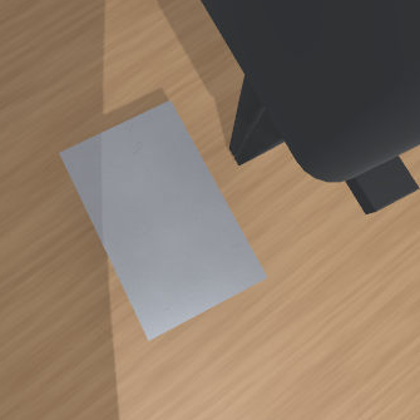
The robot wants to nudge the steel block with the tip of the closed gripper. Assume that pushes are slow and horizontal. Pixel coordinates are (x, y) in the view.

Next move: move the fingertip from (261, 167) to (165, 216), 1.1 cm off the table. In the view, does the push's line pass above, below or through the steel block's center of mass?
Through it

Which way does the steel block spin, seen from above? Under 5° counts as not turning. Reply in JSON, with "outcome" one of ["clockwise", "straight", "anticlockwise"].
{"outcome": "straight"}
